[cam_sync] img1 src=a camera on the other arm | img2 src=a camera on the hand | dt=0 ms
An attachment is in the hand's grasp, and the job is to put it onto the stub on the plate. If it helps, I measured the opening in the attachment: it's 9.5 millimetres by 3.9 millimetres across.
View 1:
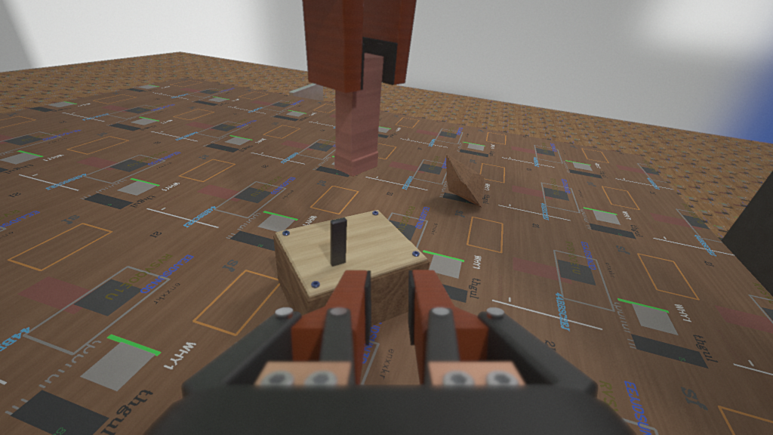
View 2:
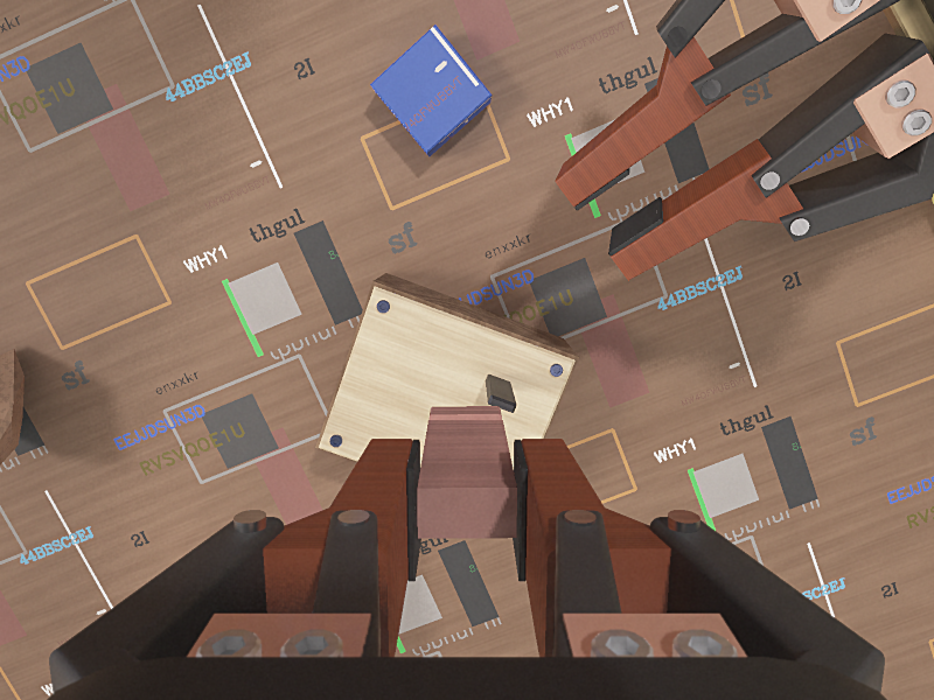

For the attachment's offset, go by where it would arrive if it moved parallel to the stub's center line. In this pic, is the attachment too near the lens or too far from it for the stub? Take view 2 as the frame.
Too near
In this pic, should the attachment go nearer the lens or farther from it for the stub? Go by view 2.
Farther
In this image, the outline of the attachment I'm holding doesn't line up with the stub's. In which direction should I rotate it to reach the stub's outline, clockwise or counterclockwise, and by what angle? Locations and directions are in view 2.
Clockwise, 20.5°.
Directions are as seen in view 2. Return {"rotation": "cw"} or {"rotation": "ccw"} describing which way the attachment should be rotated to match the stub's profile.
{"rotation": "cw"}
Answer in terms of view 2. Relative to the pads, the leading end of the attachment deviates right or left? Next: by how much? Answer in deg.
Left, 0.5°
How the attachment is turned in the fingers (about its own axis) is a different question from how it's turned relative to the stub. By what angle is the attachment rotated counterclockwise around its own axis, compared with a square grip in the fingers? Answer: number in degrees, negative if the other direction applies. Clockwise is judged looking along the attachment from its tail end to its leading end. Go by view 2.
0.0
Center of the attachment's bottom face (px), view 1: [356, 167]
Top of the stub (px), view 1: [338, 219]
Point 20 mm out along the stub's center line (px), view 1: [339, 186]
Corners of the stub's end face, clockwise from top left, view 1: [331, 219], [344, 217], [346, 218], [332, 221]
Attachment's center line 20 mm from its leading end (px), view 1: [357, 129]
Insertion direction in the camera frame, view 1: [-0.09, 0.84, 0.54]
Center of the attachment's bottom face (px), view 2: [465, 429]
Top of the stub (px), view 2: [502, 404]
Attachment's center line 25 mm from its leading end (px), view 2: [466, 462]
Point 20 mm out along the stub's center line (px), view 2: [506, 423]
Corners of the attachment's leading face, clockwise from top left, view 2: [430, 406], [500, 405], [500, 453], [430, 453]
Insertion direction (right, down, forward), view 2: [0.00, -0.19, 0.98]
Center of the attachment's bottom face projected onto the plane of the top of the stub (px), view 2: [465, 403]
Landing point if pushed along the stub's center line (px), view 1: [354, 212]
